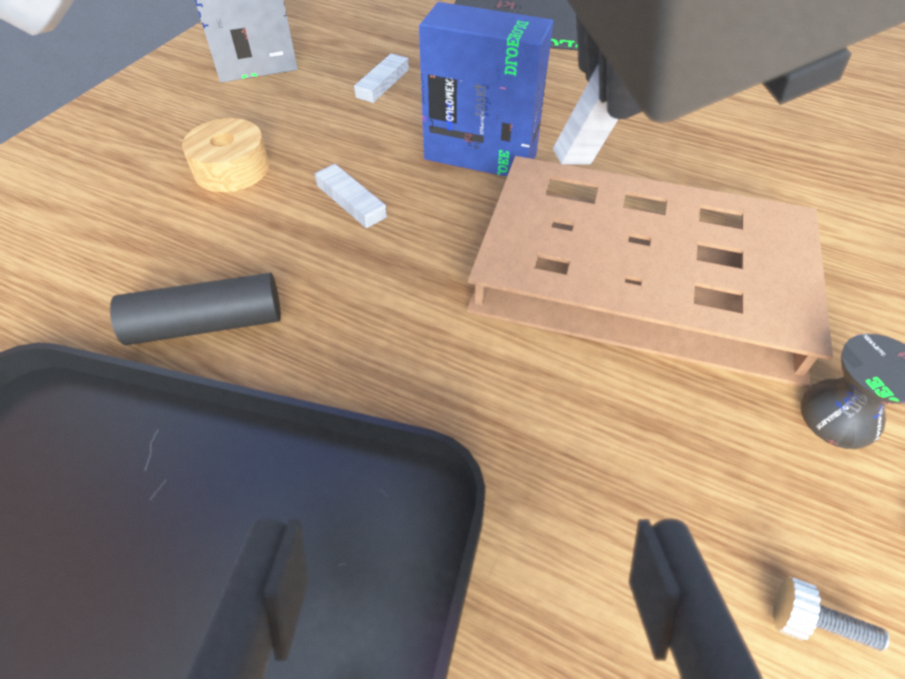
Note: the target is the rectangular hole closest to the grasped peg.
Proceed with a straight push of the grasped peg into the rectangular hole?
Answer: Not yet. Swing the grasped peg's rear end 17.3° to the left, pivoting on its lower end. Roll it 36.4° clockwise, as seen from its rear end. Then slide it straight in.
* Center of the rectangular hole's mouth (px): (552, 264)
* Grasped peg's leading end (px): (571, 157)
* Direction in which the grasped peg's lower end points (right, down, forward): [-0.29, 0.54, 0.79]
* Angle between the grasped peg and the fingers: 31.0°
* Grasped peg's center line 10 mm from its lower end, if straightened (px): (576, 128)
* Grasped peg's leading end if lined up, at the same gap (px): (571, 157)
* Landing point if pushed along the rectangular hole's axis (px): (551, 263)
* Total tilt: 17.3°
